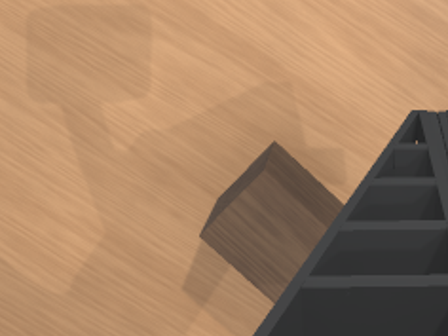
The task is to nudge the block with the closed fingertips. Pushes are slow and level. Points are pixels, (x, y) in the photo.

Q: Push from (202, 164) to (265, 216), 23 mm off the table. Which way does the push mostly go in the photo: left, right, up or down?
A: right

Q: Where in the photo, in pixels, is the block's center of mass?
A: (290, 232)

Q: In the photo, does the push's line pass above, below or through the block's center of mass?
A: Through it

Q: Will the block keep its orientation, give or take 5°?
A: Yes
